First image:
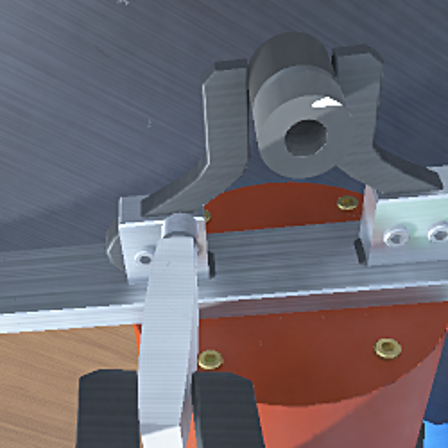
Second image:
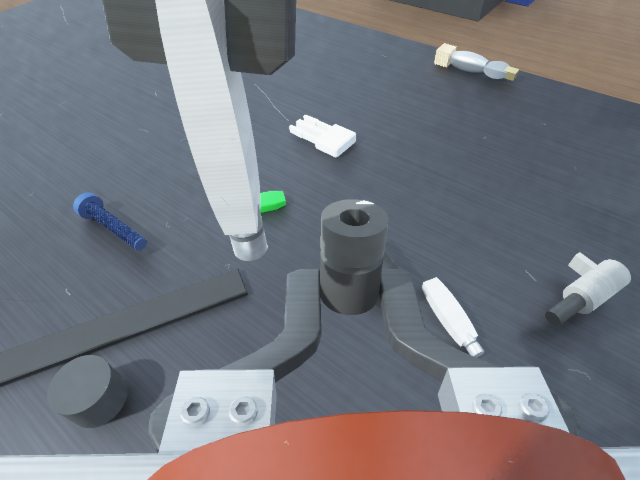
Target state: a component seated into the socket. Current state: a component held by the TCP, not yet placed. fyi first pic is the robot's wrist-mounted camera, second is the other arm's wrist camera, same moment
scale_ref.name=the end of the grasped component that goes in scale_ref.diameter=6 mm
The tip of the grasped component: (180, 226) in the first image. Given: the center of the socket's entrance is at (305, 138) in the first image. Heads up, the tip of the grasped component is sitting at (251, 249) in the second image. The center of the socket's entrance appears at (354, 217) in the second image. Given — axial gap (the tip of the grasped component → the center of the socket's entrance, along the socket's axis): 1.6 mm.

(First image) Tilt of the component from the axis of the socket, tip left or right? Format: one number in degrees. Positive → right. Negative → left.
5.1
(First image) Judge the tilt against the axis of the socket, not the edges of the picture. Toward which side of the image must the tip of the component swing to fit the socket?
Left
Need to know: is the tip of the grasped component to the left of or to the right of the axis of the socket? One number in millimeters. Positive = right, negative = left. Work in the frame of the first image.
-21.0
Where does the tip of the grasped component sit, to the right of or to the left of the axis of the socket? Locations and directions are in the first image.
Left
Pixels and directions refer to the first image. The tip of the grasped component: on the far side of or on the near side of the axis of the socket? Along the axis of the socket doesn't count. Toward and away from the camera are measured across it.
Far side
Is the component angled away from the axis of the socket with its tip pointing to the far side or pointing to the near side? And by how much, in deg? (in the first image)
Near side, 3.7 degrees
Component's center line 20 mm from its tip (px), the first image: (172, 315)
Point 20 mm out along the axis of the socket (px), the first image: (326, 217)
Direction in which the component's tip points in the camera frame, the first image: [0.12, -0.75, 0.65]
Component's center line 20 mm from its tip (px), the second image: (226, 151)
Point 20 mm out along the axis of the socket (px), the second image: (361, 124)
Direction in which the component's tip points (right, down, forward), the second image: [0.07, 0.75, 0.66]
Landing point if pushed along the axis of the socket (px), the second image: (251, 257)
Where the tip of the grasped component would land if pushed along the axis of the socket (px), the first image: (180, 220)
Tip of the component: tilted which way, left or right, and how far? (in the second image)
4.8° to the right
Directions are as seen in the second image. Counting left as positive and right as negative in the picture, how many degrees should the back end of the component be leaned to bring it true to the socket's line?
-4.8°
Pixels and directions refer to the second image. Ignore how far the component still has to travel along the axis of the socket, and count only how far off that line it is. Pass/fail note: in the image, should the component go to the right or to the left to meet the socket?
To the right
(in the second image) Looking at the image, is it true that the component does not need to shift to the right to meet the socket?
No
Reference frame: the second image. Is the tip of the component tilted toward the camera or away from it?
away
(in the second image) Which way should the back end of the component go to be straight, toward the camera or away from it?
Away from the camera, by 4.0°.
